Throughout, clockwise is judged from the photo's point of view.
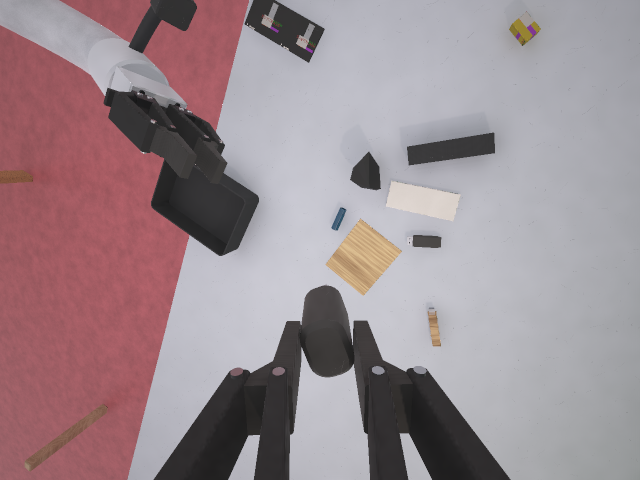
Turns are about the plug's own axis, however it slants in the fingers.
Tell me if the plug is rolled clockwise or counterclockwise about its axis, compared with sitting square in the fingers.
Counterclockwise
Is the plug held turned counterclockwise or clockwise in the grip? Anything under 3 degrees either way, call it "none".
Counterclockwise
